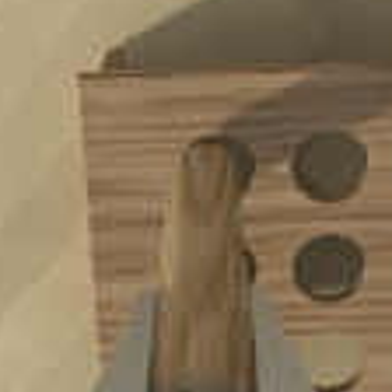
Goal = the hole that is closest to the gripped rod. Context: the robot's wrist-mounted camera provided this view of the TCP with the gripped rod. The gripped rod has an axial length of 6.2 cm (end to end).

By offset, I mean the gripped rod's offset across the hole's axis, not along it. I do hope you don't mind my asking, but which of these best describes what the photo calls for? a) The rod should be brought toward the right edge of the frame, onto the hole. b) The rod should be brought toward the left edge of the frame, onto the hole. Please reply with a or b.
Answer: a
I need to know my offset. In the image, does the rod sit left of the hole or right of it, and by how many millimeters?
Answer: Left of it, 2 mm
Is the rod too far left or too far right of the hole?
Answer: left
